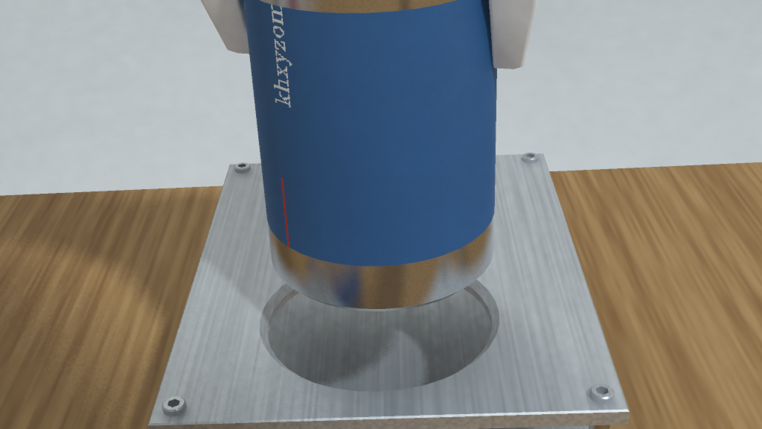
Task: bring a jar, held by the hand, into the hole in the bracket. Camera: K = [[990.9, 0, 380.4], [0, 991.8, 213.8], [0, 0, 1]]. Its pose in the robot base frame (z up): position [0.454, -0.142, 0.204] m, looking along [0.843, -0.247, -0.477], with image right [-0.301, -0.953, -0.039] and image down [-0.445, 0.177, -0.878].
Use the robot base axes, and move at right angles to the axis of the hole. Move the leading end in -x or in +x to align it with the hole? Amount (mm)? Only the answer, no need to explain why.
5.4 mm -x
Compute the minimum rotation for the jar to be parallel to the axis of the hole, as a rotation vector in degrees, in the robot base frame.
[0, 0, 0]
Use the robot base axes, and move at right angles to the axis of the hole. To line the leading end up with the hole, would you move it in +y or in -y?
+y
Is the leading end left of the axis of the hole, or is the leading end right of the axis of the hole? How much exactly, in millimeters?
1.8 mm right
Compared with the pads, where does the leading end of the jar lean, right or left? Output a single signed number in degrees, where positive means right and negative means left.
0
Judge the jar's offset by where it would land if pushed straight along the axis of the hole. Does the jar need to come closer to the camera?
Yes.
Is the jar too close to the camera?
No.
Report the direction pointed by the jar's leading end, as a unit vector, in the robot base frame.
[0.00, 0.00, -1.00]
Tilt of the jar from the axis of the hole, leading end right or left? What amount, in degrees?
0°
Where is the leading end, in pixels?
(382, 253)
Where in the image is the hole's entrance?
(379, 315)
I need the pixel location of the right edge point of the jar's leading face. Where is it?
(485, 248)
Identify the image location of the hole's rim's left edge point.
(267, 320)
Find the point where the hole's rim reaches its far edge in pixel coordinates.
(376, 257)
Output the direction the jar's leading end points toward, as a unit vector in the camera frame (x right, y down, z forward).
[0.04, 0.88, 0.48]
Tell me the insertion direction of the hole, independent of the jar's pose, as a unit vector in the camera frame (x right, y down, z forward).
[0.04, 0.88, 0.48]
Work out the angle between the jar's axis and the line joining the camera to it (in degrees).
59
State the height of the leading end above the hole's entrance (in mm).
16.2
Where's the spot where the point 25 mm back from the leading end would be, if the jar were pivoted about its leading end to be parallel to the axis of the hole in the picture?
(379, 170)
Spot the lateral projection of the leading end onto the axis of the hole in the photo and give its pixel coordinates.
(376, 265)
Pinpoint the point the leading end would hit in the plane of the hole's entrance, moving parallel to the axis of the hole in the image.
(384, 303)
